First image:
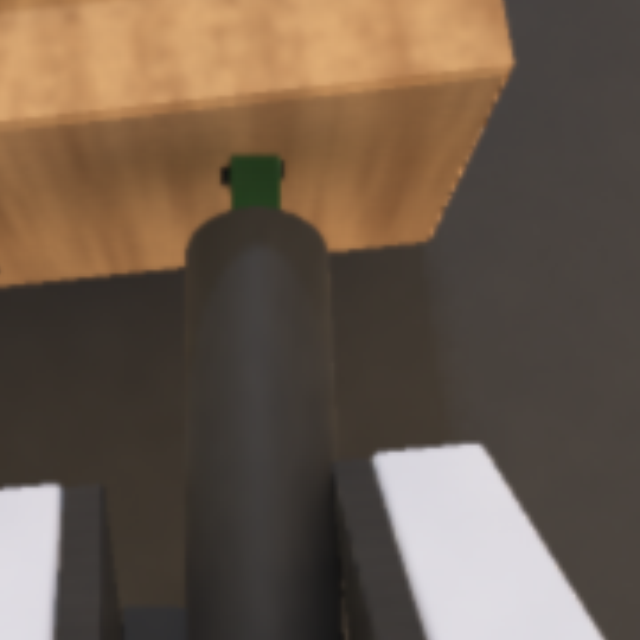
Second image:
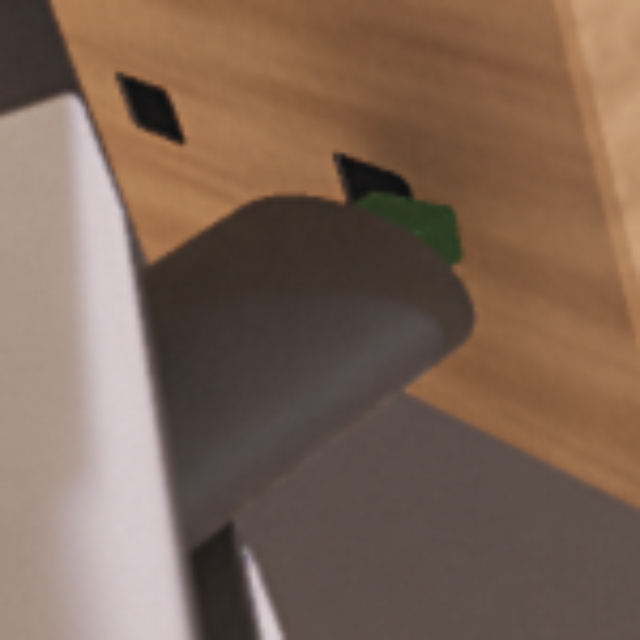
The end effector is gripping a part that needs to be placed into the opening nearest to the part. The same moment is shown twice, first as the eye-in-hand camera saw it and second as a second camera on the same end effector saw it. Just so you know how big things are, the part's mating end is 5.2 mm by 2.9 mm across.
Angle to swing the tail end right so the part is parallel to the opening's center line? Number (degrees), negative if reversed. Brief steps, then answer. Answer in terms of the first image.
Tip at [255, 171]
20 mm back along its center line: [261, 513]
If it were straight, that would be at [301, 523]
The difference has a component of 37.8 px left
At about 18.41 px/mm, that's 37.8 / 18.41 = 2.1 mm
Its tail end leans asin(2.1 / 20) = 6° that way, so its tip points right
Final answer: 6

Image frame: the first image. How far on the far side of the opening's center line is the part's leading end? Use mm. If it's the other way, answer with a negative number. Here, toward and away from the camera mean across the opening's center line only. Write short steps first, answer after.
The first image: tip at [255, 171], opening at [252, 173]
The second image: tip at [418, 224], opening at [378, 196]
Let g be the gap along the axis, d the offset away from the first image's camera, and s the offset to the right in the first image
s ≈ 0.2 mm
In the first image it looks -0.1 mm out along the axis: 0.98 g + 0.22 d = -0.1
In the second image it looks 2.1 mm across the axis (down is positive): -0.51 d + 0.86 s = 2.1
Solving: g = 0.7 mm, d = -3.8 mm
Final answer: -3.8

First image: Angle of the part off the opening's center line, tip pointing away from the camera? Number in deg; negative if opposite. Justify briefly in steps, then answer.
If it were straight, the part would be seen about 77° from end-on
It's seen about 66° from end-on
Its tail end leans 77 - 66 = 11° toward the camera, so its tip points away from the camera
Final answer: 11
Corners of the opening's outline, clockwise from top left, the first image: [224, 166], [281, 160], [279, 181], [225, 186]
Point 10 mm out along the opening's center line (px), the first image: [274, 338]
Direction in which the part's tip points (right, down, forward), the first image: [0.05, -0.85, 0.52]
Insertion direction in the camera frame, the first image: [-0.08, -0.93, 0.35]
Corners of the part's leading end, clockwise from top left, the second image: [371, 189], [456, 205], [466, 261], [381, 243]
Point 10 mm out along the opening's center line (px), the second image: [218, 299]
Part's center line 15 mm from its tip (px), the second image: [199, 376]
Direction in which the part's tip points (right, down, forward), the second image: [0.73, -0.46, 0.51]
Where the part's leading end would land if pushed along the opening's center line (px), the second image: [430, 217]
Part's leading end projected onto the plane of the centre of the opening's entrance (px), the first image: [253, 158]
